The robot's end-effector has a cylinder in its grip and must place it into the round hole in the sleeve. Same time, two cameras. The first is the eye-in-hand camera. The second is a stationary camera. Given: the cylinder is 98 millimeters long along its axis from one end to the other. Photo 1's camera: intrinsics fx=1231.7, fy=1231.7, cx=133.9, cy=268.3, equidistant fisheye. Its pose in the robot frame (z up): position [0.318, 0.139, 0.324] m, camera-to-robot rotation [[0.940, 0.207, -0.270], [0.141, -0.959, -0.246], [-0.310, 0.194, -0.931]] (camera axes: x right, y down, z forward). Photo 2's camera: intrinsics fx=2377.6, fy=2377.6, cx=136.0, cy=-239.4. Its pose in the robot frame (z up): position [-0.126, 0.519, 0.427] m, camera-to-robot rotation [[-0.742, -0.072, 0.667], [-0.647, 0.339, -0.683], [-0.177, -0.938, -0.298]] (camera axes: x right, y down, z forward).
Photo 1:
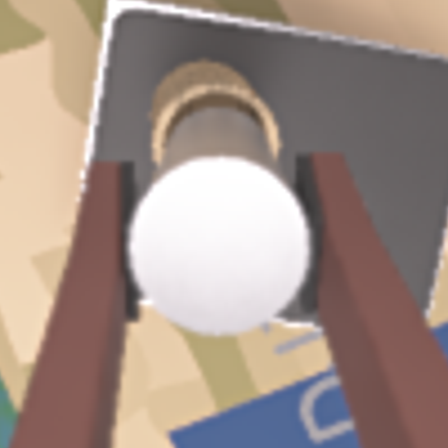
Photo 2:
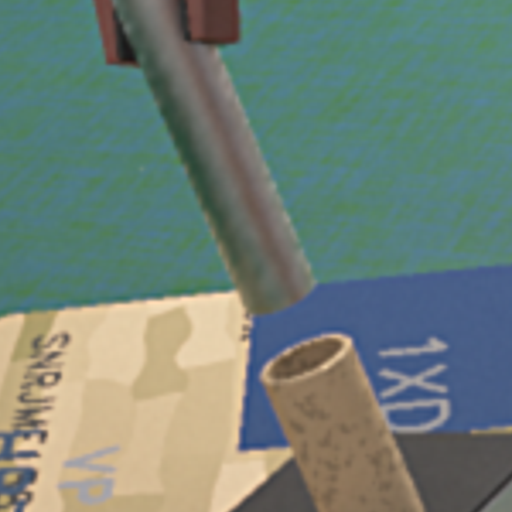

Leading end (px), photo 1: (218,160)
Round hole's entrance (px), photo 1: (216,145)
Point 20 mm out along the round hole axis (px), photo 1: (222,161)
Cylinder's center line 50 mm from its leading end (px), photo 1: (218,194)
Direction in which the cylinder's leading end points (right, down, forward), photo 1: [0.07, -0.19, 0.98]
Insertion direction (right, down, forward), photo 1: [0.00, -0.25, 0.97]
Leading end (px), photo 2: (279,294)
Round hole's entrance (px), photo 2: (305,358)
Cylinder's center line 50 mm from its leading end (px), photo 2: (210,131)
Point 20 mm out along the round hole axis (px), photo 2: (276,292)
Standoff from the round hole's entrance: 19.3 mm
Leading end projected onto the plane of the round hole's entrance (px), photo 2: (307,358)
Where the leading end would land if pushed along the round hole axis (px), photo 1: (212,144)
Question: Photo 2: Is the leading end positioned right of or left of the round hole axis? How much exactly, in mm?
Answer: Right, 0.5 mm
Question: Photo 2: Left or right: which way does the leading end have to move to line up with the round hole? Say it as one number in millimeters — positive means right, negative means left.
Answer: -0.5
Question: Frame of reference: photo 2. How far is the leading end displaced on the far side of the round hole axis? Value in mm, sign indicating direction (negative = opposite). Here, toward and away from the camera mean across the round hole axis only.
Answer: -0.7
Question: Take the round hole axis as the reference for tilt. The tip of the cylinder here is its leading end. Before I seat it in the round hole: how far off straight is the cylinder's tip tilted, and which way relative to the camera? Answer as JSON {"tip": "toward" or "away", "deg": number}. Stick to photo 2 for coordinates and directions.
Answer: {"tip": "away", "deg": 5.0}
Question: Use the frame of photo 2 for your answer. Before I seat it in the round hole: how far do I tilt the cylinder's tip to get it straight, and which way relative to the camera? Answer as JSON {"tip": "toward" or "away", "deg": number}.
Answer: {"tip": "toward", "deg": 5.0}
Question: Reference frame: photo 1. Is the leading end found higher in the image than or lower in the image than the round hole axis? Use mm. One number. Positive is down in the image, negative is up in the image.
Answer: -0.2
